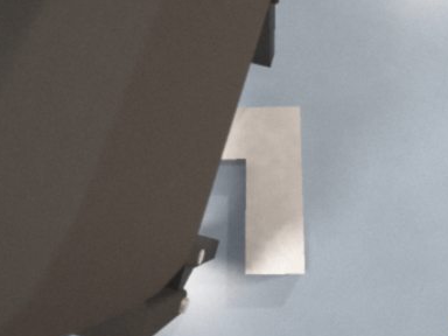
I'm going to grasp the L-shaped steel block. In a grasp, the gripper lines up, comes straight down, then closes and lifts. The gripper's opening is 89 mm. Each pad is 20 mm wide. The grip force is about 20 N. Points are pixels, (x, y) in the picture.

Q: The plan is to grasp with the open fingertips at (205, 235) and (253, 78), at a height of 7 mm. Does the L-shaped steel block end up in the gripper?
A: Yes
